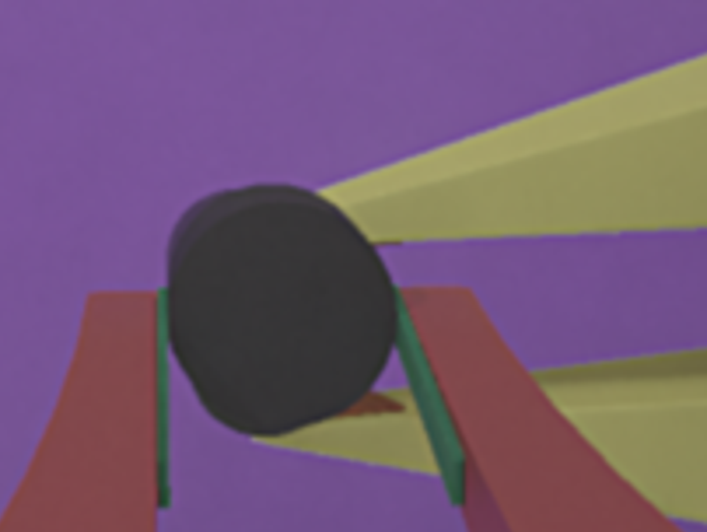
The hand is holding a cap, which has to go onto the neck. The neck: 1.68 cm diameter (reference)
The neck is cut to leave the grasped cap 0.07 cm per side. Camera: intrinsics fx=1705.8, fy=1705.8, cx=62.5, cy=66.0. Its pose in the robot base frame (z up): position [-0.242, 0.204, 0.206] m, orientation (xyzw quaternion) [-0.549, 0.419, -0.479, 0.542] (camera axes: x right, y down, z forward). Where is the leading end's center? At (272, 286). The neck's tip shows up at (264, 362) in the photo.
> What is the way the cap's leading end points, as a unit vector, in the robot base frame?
[0.99, 0.14, 0.09]
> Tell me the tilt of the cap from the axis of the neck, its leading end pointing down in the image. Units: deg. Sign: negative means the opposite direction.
0.0
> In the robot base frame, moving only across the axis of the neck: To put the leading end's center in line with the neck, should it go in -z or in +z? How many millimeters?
9.8 mm -z
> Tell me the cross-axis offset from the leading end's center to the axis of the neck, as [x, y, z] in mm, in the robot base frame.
[1.0, -0.4, -9.8]
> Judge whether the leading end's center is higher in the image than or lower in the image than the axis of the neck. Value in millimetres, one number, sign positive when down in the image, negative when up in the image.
-9.9
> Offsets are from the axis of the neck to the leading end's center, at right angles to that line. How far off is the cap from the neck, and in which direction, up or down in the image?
9.9 mm up
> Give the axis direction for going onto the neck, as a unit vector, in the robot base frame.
[0.99, 0.14, 0.09]
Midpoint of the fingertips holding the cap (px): (276, 303)
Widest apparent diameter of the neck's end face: 155 px
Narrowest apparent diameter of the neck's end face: 152 px
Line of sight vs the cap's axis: 10.5 degrees
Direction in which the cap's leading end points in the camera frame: [0.06, -0.04, 1.00]
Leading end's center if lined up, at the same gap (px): (269, 381)
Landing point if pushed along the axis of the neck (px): (266, 271)
